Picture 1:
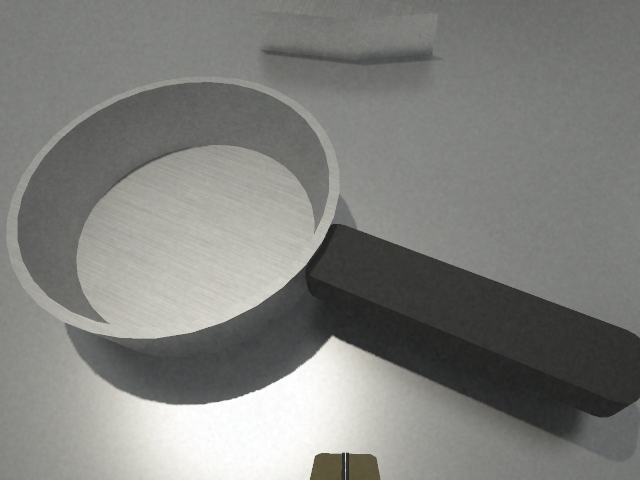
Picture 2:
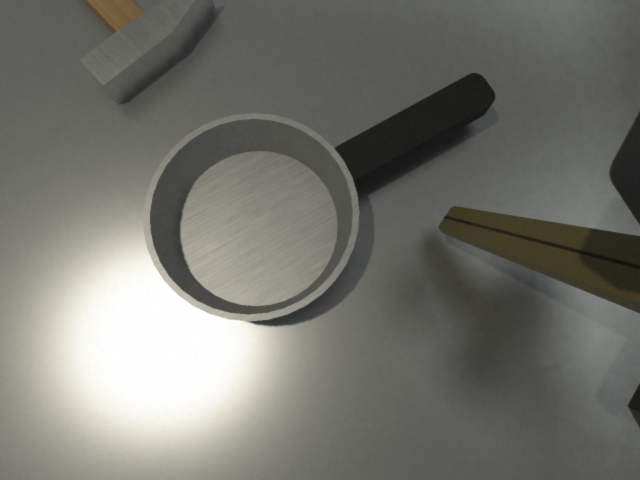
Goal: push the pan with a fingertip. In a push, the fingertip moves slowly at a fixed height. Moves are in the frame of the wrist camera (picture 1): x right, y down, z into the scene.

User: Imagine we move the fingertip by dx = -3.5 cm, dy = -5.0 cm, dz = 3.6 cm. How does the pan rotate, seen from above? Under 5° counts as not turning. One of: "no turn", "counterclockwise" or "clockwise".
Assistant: no turn

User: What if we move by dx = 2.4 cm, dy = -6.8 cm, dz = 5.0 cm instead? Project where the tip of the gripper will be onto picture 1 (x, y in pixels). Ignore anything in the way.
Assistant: [404, 209]

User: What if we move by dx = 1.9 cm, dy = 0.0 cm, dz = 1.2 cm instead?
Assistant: [411, 441]
